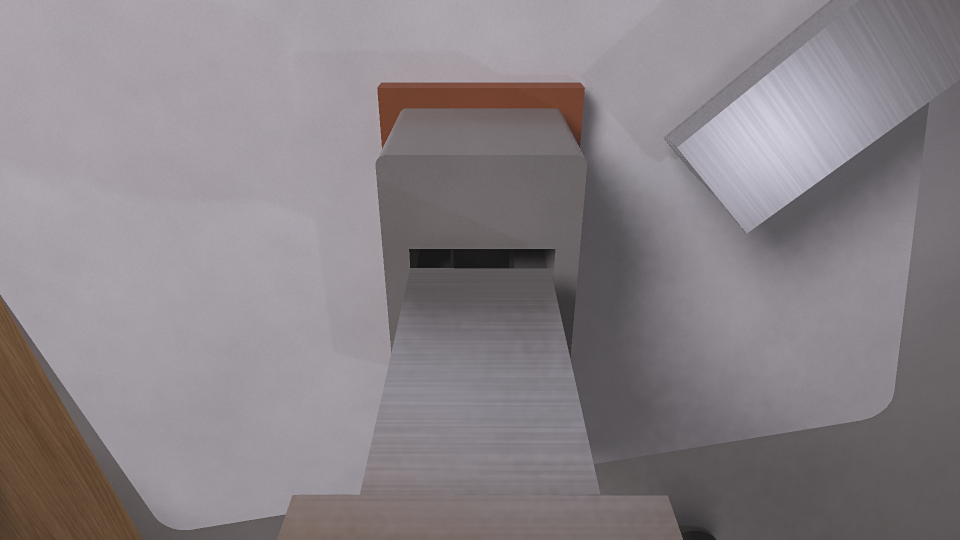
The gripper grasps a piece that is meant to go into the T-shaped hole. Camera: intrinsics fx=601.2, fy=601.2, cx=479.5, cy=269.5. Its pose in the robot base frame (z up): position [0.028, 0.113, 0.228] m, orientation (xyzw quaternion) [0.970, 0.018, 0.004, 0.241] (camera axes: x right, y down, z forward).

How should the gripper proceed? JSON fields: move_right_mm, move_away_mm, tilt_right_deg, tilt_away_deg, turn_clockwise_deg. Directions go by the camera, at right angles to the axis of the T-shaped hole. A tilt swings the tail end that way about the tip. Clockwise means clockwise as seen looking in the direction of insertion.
{"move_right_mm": 0.6, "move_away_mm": 1.2, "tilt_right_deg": 0, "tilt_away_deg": 0, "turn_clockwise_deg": 0}
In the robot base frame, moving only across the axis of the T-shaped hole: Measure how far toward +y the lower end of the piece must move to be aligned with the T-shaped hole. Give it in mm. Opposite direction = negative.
-1.1
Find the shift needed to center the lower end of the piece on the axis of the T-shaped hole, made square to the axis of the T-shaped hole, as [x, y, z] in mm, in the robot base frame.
[0.7, -1.1, 0.0]
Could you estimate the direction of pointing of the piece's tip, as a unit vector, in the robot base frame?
[0.00, 0.00, -1.00]
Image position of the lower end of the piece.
(480, 327)
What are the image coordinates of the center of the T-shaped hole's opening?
(482, 311)
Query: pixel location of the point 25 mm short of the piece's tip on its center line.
(480, 379)
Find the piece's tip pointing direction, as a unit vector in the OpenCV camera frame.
[0.00, -0.46, 0.89]
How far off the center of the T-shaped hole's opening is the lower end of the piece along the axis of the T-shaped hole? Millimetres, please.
10.8 mm
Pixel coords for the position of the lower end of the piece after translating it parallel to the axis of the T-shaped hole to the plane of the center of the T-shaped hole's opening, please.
(480, 308)
